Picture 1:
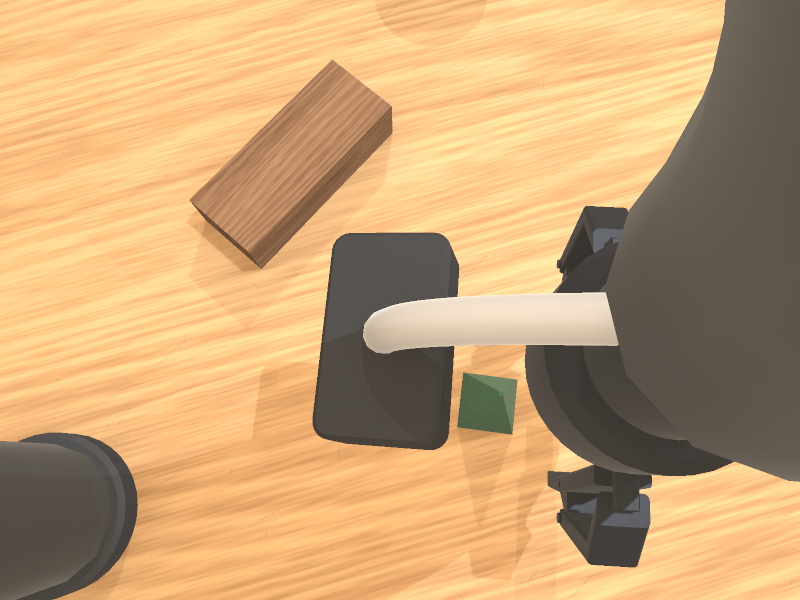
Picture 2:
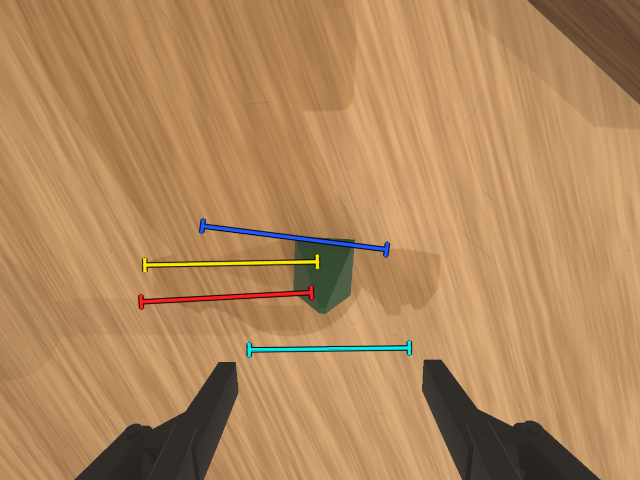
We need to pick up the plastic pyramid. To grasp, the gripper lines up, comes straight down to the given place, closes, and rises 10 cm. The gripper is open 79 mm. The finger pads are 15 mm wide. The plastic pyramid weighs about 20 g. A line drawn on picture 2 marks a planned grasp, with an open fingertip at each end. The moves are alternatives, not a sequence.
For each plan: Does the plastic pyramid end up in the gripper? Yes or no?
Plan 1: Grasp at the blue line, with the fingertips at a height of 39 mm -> No
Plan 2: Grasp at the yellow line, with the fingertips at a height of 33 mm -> No
